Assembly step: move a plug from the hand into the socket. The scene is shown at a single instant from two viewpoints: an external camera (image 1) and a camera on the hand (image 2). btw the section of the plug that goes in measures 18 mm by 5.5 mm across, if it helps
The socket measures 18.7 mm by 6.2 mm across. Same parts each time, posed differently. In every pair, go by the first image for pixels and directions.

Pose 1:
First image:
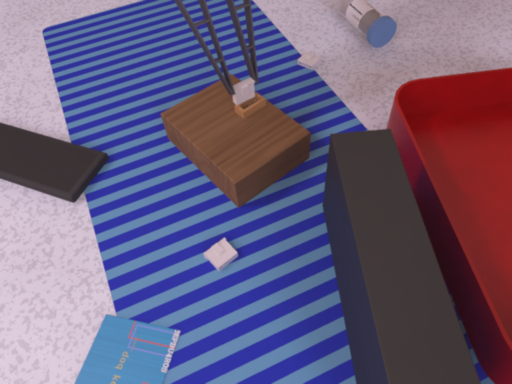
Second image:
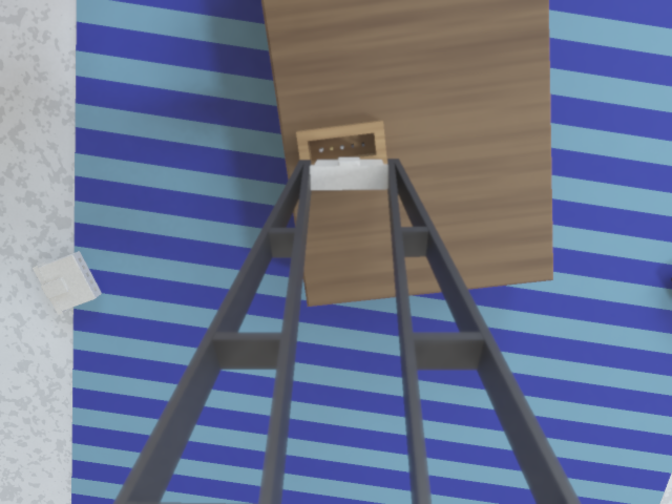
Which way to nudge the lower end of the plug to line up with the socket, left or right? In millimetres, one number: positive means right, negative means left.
4.7
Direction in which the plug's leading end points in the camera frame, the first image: [0.06, 0.60, 0.80]

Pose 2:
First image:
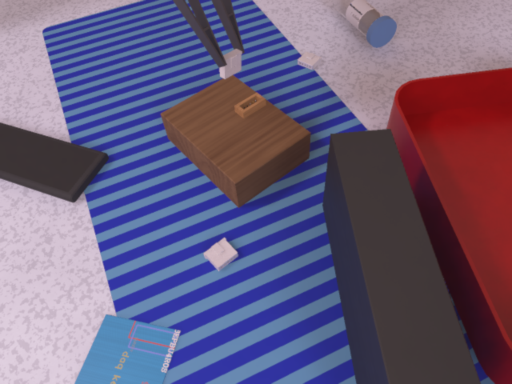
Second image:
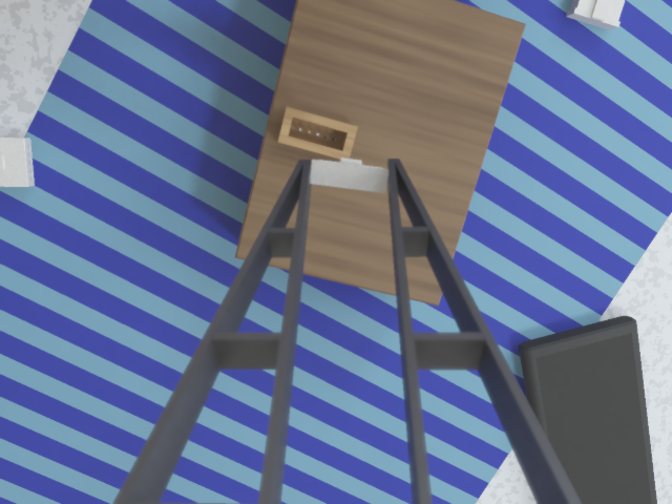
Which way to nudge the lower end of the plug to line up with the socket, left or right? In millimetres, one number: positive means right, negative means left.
13.1
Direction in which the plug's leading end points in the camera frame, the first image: [-0.03, 0.68, 0.73]
